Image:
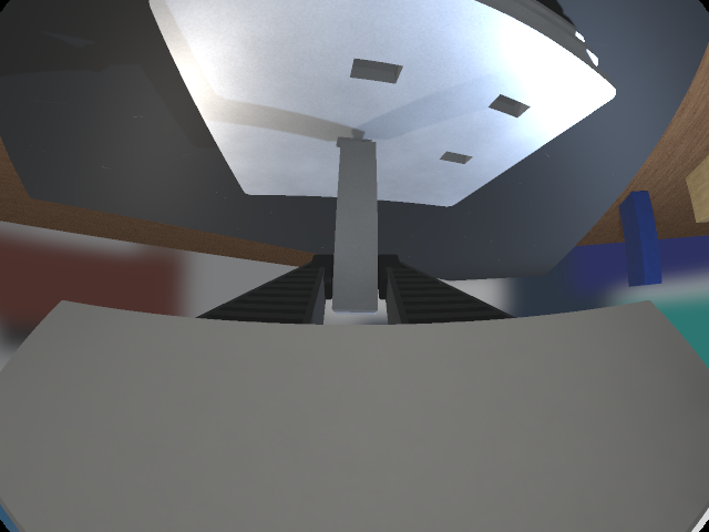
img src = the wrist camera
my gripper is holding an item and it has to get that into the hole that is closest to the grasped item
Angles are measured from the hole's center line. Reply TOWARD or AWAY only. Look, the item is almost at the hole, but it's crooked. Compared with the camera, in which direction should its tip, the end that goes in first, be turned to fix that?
TOWARD
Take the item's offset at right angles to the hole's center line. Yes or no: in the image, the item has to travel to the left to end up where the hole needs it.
Yes
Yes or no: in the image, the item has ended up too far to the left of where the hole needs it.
No
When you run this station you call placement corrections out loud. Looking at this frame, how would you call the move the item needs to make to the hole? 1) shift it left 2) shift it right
1
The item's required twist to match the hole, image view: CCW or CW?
CW
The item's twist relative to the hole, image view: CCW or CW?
CCW
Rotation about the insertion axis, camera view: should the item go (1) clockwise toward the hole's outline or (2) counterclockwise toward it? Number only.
1
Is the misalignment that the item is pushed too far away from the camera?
No
